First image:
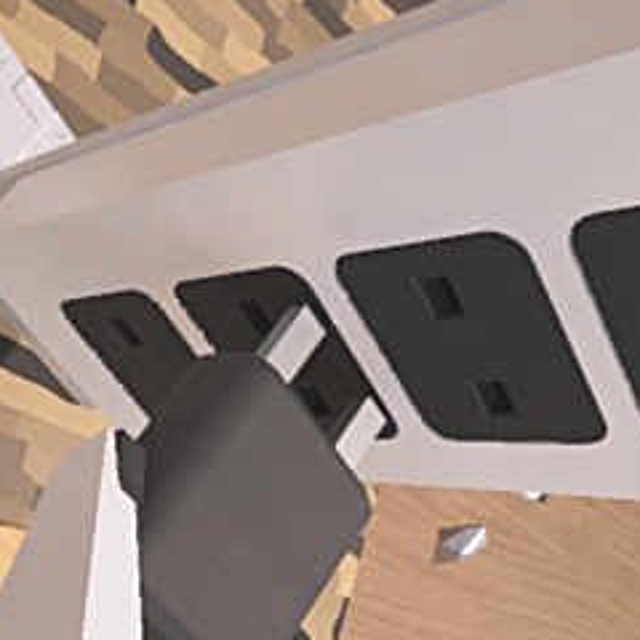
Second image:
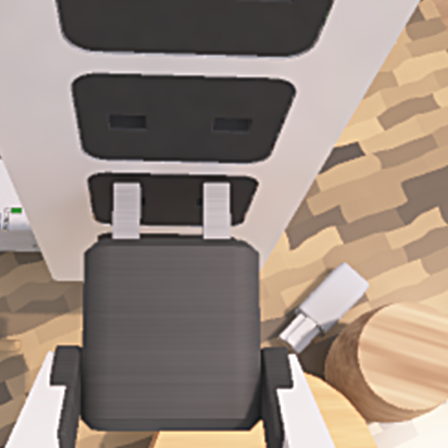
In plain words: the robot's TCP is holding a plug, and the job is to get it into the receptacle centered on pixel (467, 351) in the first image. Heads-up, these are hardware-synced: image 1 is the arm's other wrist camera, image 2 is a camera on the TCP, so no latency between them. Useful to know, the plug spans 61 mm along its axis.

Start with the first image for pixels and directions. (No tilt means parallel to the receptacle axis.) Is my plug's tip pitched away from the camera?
No.

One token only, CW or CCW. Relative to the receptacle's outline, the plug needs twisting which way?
CW

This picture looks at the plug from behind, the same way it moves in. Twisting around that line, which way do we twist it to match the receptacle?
Clockwise.

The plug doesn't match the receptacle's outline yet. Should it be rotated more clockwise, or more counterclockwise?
It should be rotated more clockwise.

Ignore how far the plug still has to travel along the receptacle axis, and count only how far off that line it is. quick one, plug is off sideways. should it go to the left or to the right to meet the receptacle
to the right

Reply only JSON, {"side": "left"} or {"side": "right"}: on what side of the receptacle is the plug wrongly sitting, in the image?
{"side": "left"}

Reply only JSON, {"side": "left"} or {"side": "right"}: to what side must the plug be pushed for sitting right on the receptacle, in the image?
{"side": "right"}

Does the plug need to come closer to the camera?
Yes.

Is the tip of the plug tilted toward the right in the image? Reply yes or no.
yes
